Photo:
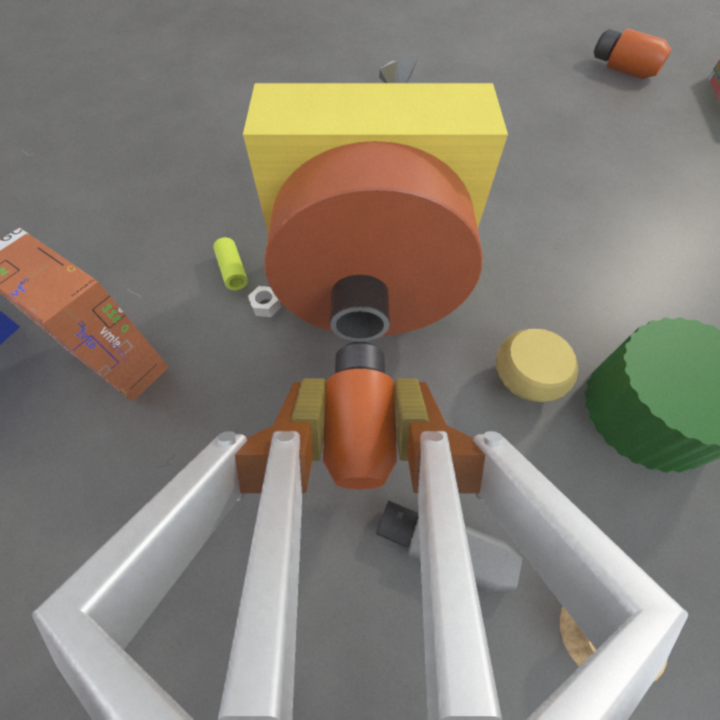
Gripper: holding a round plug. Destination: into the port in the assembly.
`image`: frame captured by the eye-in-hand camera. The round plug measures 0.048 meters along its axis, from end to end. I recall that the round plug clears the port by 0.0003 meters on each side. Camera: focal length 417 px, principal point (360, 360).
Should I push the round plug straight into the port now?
Yes. It's lined up and straight, so push it straight in.
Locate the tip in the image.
(359, 350)
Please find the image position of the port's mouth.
(359, 325)
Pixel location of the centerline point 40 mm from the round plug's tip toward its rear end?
(360, 459)
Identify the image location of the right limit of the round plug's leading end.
(376, 350)
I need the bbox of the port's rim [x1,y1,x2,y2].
[335, 311, 384, 338]
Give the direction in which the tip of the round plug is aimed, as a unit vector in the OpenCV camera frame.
[0.00, -0.87, 0.50]
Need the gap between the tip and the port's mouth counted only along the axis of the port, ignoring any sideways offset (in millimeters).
11.0 mm
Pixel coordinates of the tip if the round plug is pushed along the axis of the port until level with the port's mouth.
(359, 325)
